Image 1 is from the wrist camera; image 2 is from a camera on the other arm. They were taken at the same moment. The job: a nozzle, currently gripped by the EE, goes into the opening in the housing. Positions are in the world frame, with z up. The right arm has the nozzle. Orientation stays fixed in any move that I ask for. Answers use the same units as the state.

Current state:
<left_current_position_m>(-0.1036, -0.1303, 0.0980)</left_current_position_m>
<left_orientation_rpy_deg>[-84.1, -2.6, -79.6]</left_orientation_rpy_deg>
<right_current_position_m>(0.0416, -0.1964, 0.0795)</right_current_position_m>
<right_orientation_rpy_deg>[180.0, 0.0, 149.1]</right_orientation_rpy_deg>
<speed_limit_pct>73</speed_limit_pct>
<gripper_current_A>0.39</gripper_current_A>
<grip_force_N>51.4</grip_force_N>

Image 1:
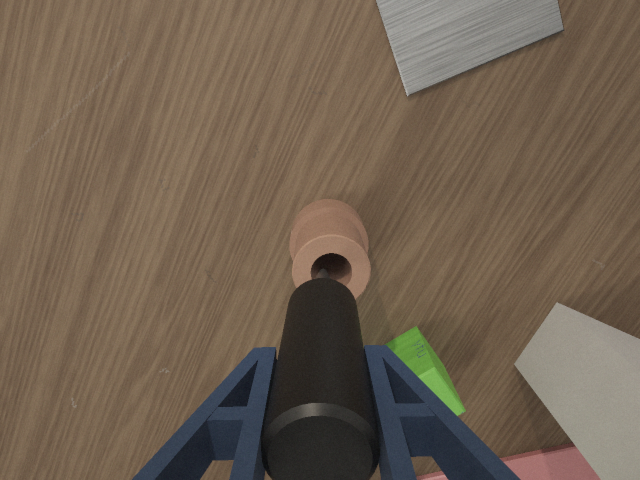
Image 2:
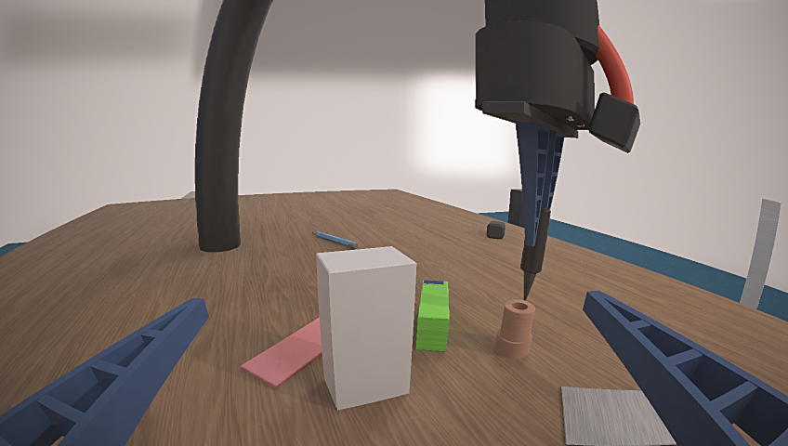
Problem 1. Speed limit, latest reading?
73%
